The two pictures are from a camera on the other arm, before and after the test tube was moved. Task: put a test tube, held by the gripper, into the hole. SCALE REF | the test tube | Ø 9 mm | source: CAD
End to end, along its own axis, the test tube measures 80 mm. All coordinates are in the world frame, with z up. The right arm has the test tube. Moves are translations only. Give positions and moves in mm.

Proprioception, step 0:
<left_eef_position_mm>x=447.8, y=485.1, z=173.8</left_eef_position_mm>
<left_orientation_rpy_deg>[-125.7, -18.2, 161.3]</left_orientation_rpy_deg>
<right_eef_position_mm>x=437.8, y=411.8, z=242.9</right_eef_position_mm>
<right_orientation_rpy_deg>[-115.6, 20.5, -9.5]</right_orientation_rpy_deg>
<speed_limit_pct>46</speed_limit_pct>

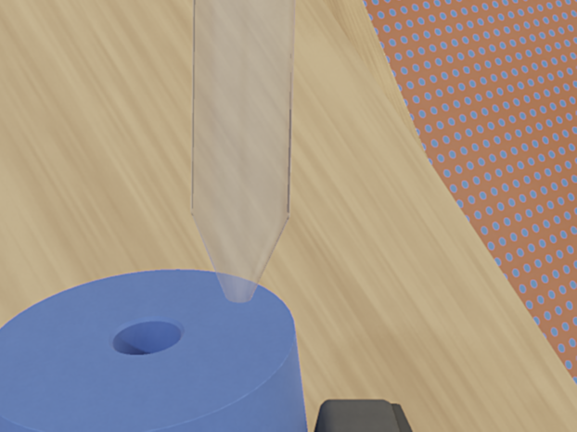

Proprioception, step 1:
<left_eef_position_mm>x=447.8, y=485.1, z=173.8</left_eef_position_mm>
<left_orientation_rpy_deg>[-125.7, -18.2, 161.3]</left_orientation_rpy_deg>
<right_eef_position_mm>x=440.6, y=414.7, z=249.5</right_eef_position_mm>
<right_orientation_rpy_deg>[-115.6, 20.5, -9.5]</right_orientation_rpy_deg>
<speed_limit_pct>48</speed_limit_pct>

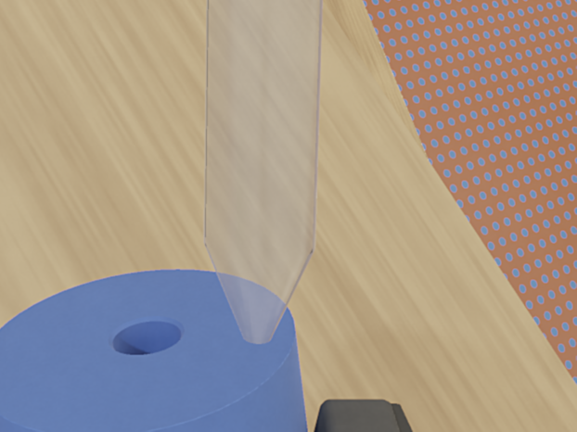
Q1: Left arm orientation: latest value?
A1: [-125.7, -18.2, 161.3]
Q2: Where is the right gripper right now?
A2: x=440.6, y=414.7, z=249.5
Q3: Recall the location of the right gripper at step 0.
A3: x=437.8, y=411.8, z=242.9
